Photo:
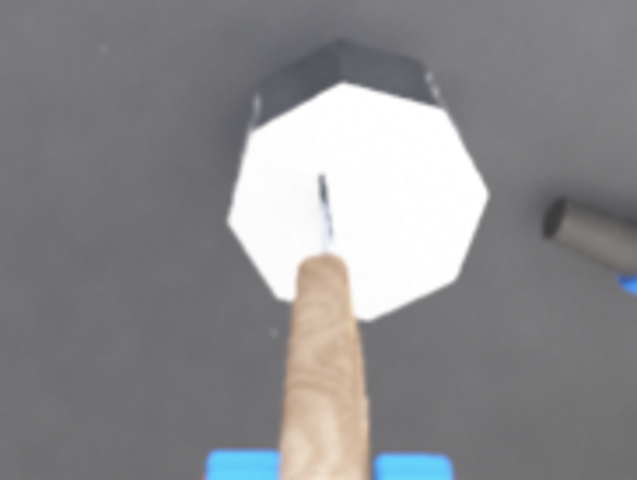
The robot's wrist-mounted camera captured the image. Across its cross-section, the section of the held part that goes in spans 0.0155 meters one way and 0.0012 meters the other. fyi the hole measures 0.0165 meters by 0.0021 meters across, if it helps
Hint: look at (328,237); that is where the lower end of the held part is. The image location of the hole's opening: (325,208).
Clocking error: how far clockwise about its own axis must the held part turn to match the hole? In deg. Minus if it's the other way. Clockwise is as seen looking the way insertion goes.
1

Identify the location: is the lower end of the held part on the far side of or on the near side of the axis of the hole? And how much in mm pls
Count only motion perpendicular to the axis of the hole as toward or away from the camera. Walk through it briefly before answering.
Tip at (328,237), hole at (325,208)
Gap along the axis ≈ 7.3 mm
Pushed straight in, it lands at (328,222)
Its miss has a component of 14.2 px to the far side
Scale that way ≈ 4.32 px/mm
Offset = 14.2 / 4.32 = 3.3 mm
Answer: far side, 3.3 mm

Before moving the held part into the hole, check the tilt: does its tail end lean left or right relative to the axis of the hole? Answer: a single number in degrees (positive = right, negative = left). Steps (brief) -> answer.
Tip at (328,237)
50 mm back along its center line: (329,352)
If it were straight, that would be at (334,383)
The difference has a component of 3.7 px left
At about 6.56 px/mm, that's 3.7 / 6.56 = 0.6 mm
Its tail end leans asin(0.6 / 50) = 1° that way, so its tip points right
Answer: -1

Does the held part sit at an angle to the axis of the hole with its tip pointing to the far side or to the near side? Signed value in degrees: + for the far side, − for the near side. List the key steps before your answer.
Tip at (328,237)
50 mm back along its center line: (329,352)
If it were straight, that would be at (334,383)
The difference has a component of 29.8 px to the near side
At about 5.56 px/mm, that's 29.8 / 5.56 = 5.4 mm
Its tail end leans asin(5.4 / 50) = 6° that way, so its tip points to the far side
Answer: 6
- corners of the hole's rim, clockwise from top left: (316,172), (326,171), (335,243), (325,244)
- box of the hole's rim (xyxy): [316, 171, 335, 244]
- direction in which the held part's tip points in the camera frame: [0.04, -0.27, 0.96]
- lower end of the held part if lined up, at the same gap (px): (326,223)
